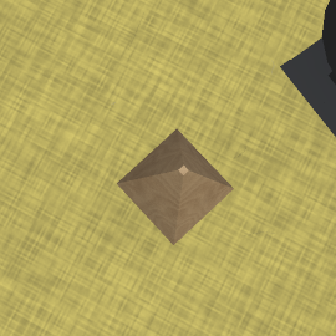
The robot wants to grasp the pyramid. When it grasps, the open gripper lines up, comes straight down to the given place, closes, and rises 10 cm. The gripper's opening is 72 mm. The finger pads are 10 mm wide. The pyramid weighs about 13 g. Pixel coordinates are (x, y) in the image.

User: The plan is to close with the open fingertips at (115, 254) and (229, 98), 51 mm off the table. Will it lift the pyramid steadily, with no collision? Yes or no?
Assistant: No
